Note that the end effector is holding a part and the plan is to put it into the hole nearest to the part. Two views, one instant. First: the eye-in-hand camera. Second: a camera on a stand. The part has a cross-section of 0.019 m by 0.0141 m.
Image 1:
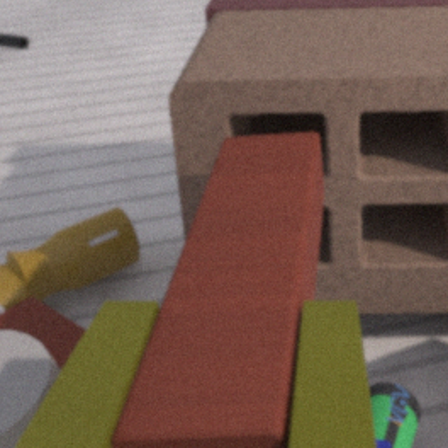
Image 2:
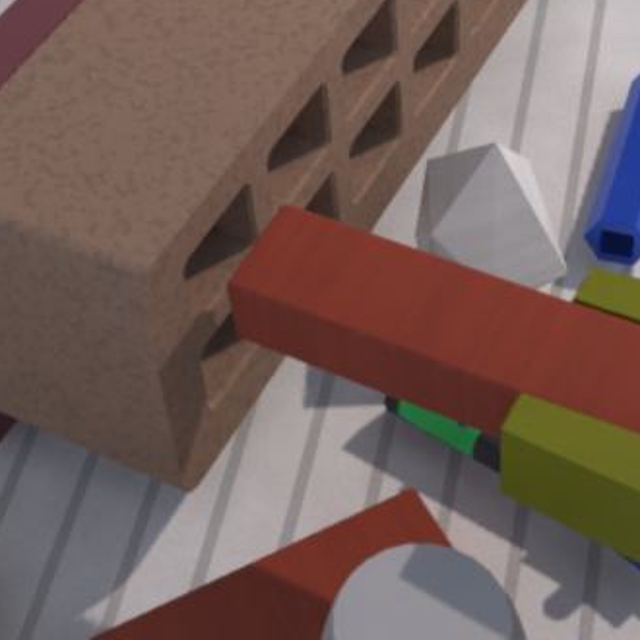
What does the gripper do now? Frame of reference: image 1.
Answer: Twist the part 2.7 degrees clockwise, as seen from its rear end. Then slide it straight in.

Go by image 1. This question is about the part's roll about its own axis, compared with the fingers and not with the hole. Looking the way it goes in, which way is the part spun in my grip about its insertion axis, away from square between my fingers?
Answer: Counterclockwise

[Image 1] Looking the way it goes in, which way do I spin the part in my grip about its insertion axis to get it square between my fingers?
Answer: Clockwise
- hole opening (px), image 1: [278, 148]
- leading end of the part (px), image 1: [274, 166]
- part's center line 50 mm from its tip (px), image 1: [233, 346]
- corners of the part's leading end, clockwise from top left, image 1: [222, 136], [319, 131], [325, 194], [231, 199]
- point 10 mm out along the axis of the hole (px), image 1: [273, 173]
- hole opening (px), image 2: [222, 255]
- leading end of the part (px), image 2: [260, 269]
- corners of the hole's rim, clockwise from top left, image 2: [247, 183], [257, 245], [196, 327], [184, 266]
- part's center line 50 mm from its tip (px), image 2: [550, 376]
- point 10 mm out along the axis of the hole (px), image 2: [275, 274]
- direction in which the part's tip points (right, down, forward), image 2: [-0.86, -0.29, 0.42]
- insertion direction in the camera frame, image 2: [-0.87, -0.29, 0.41]
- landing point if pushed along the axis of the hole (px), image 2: [222, 255]
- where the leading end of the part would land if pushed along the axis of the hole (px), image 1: [277, 148]
